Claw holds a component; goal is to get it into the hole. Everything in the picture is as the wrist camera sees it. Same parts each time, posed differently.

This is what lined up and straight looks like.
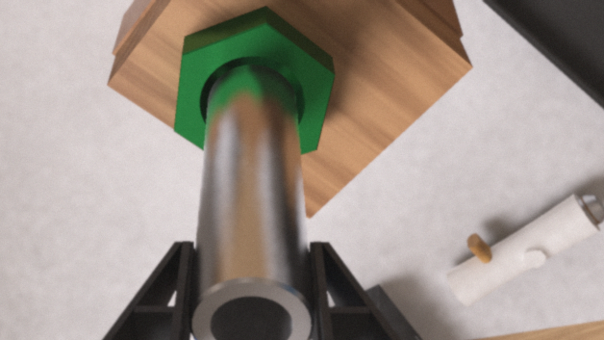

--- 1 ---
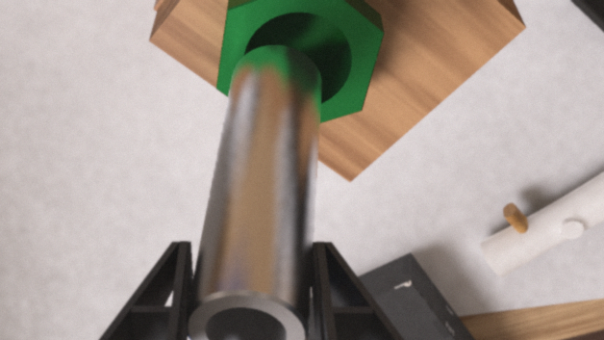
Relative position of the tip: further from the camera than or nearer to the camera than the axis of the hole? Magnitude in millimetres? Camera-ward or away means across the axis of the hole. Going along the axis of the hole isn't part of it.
4.0 mm further
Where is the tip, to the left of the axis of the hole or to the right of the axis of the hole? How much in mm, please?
5.4 mm left
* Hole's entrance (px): x=297, y=62

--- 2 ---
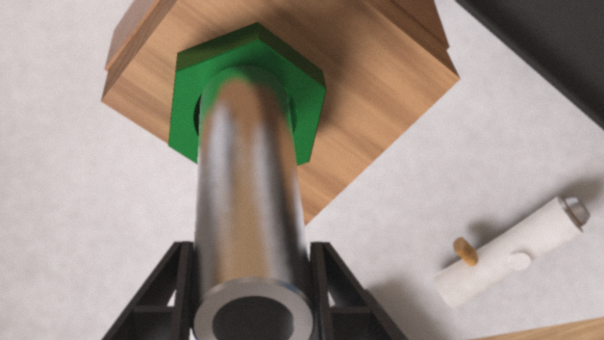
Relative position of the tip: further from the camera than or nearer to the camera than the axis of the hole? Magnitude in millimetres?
4.4 mm nearer
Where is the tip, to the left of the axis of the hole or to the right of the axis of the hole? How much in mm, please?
0.1 mm left
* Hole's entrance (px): x=245, y=119

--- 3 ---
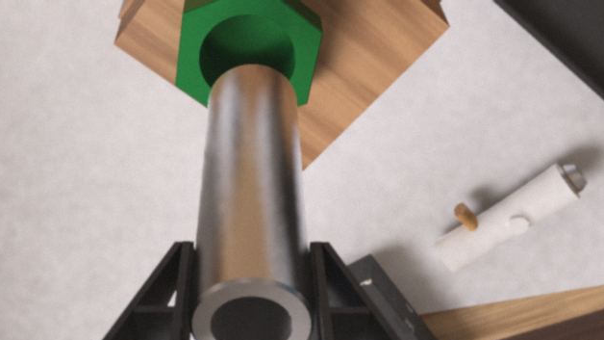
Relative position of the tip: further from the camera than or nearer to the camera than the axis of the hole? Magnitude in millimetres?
0.2 mm further
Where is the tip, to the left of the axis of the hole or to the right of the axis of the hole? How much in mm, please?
1.5 mm right
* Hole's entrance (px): x=247, y=60

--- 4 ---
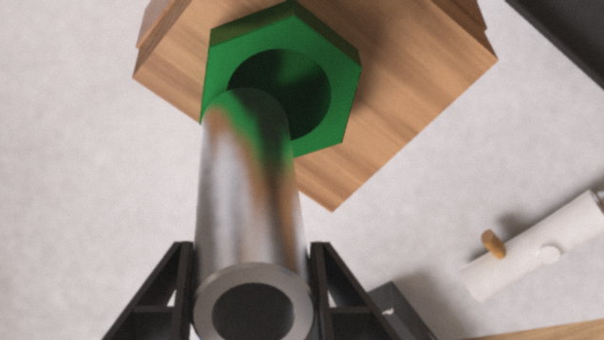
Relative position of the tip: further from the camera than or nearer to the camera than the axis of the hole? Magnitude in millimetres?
8.1 mm further
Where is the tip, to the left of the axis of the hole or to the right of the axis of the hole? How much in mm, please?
9.1 mm left
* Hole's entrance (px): x=278, y=97

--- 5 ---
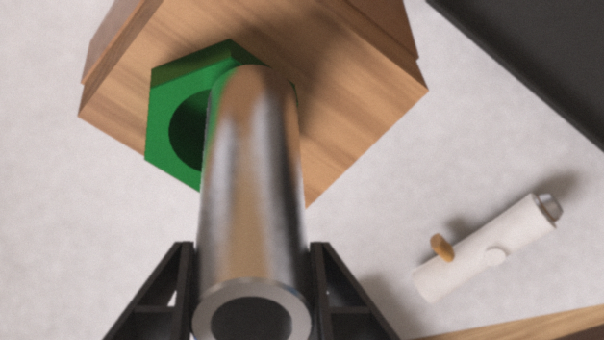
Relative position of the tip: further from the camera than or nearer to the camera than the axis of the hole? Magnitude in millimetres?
9.4 mm nearer
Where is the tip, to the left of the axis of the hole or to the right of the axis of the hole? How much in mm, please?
9.3 mm right
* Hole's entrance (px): x=219, y=133

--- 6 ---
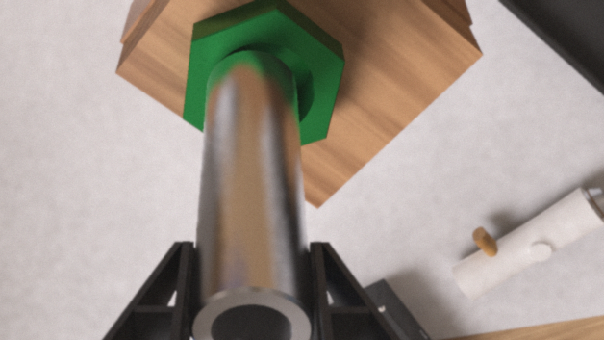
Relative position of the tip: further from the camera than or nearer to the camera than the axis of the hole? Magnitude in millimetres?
1.5 mm nearer
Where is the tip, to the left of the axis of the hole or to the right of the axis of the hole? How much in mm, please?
2.6 mm left
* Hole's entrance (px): x=261, y=92

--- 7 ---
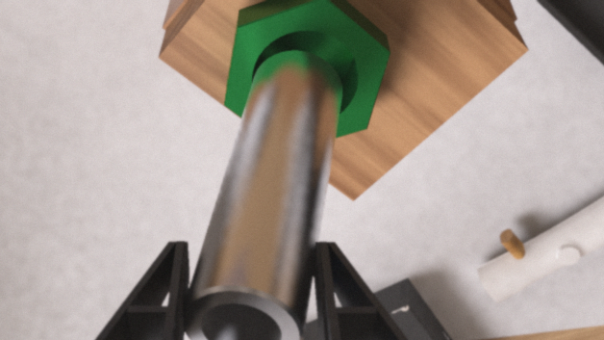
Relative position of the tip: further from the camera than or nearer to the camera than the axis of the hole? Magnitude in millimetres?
0.5 mm further
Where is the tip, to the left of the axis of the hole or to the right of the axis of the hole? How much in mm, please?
2.1 mm left
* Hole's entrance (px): x=304, y=80
